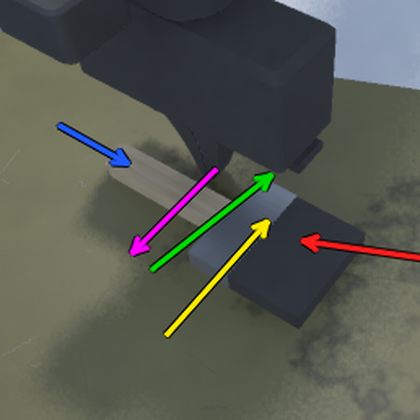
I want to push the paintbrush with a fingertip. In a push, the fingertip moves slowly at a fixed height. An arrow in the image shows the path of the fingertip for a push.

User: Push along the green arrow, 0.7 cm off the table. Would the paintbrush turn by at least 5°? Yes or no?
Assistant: Yes

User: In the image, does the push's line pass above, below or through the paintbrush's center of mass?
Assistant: Above it

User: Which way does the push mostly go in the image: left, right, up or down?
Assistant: right

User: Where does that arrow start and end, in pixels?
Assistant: From (152, 268) to (270, 175)
